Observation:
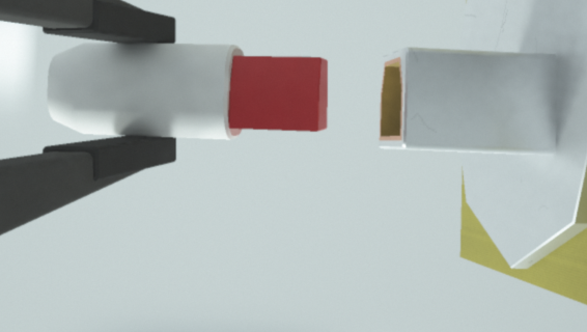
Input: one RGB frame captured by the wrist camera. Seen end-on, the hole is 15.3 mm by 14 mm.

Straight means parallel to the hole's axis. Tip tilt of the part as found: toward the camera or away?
As found, the tip is tilted 16° toward the camera.
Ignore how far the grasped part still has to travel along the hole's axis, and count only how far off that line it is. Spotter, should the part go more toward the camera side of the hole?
No
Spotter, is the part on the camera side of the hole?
Yes
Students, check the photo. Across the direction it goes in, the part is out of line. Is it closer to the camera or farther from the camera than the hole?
Closer
